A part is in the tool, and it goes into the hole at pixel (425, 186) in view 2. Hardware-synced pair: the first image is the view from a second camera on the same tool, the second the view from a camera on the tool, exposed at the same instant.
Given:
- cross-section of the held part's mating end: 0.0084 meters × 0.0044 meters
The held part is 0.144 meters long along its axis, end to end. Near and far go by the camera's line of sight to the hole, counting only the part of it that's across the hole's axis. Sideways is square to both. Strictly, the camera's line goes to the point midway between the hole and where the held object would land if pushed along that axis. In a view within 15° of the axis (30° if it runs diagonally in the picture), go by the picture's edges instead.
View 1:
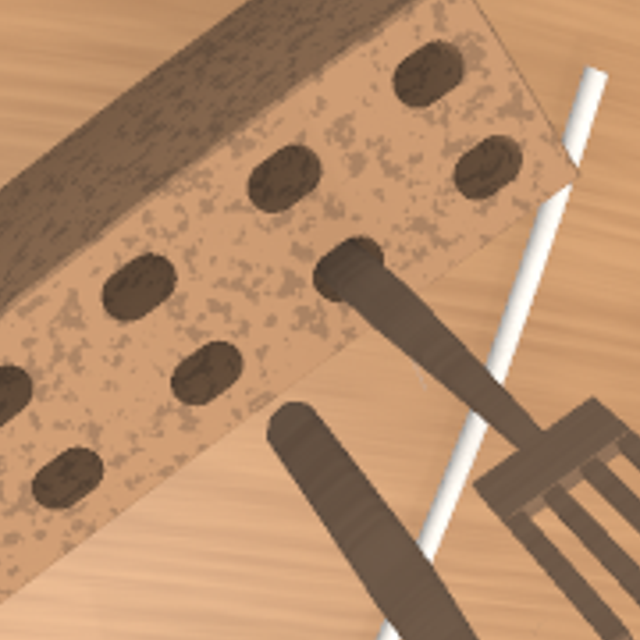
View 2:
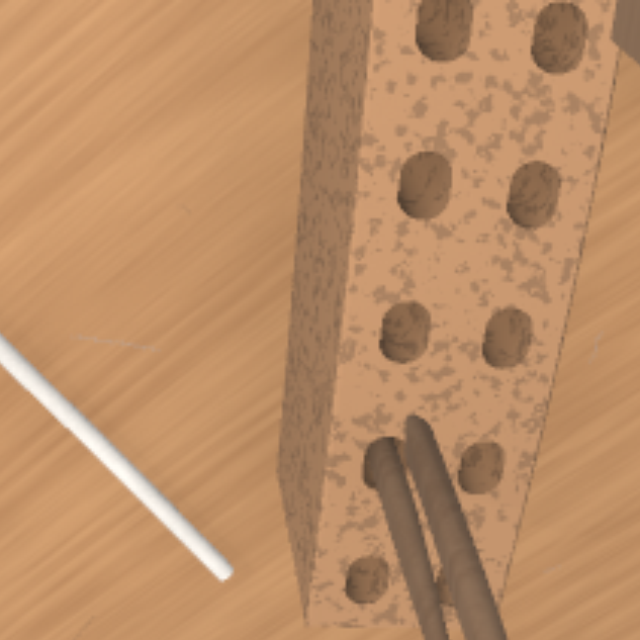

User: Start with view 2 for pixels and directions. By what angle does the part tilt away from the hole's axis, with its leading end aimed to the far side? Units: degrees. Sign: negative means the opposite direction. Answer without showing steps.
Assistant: 0

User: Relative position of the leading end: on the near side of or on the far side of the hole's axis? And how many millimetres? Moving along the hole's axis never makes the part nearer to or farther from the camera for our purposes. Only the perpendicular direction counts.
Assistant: 29.0 mm to the far side

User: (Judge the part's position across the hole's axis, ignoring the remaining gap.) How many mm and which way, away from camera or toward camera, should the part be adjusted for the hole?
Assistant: 29.0 mm toward the camera.

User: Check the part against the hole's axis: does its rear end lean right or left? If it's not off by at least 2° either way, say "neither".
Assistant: neither

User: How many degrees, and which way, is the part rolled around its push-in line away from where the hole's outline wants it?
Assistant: 7° counterclockwise.

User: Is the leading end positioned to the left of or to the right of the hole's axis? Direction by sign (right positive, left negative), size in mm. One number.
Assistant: -18.1

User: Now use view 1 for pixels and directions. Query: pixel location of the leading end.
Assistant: (283, 415)

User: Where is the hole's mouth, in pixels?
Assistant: (67, 478)

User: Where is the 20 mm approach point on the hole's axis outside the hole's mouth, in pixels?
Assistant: (89, 532)

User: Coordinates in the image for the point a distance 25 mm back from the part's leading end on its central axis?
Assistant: (333, 485)

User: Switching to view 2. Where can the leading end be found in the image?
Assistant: (412, 427)

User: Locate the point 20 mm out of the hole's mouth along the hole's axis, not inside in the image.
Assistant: (452, 235)

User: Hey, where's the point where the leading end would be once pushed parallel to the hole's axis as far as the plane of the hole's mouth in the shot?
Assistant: (388, 359)

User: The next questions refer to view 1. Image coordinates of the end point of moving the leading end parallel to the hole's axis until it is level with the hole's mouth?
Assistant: (243, 363)
